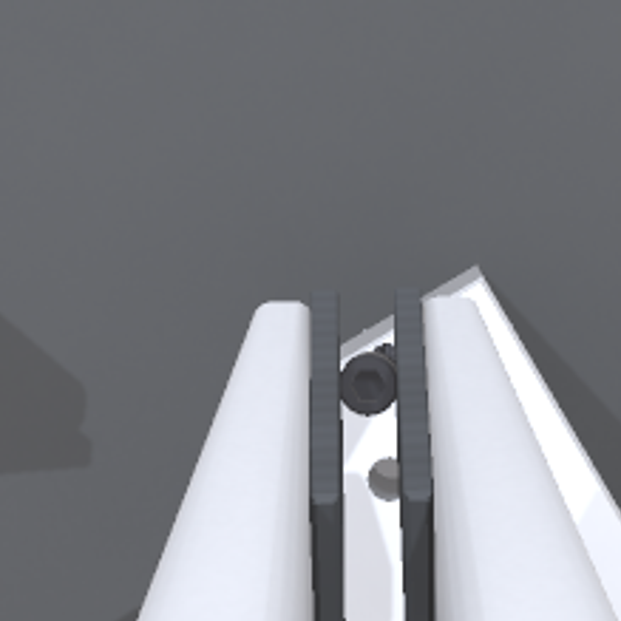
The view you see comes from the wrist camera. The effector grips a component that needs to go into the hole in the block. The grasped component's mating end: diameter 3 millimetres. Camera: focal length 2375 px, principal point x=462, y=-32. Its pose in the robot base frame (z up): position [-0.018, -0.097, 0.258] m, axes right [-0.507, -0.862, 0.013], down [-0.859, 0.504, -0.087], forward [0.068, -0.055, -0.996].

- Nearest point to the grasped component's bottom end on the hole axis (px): x=387, y=492
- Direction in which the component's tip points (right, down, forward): [0.02, 0.09, 1.00]
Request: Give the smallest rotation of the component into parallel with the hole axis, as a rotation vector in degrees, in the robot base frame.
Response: [2, -1, 0]
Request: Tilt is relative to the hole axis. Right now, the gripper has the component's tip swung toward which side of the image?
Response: Right
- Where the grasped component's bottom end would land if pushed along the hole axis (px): x=388, y=352
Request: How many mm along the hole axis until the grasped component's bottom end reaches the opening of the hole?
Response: Unclear from nearly end-on: about 0 to 14 mm. A side view would settle it.
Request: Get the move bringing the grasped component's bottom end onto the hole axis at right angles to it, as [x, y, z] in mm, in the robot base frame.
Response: [-9.8, 5.7, 0.0]
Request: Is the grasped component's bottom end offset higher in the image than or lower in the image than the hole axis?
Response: Higher
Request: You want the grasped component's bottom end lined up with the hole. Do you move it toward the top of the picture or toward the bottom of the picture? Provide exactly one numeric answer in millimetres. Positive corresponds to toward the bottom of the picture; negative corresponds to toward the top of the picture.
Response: 11.3
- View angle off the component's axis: 5°
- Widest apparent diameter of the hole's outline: 44 px
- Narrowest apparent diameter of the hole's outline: 43 px
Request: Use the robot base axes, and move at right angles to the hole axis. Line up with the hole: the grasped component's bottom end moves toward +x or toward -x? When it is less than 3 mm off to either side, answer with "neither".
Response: -x
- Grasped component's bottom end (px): x=386, y=359
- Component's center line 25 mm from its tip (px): x=369, y=383
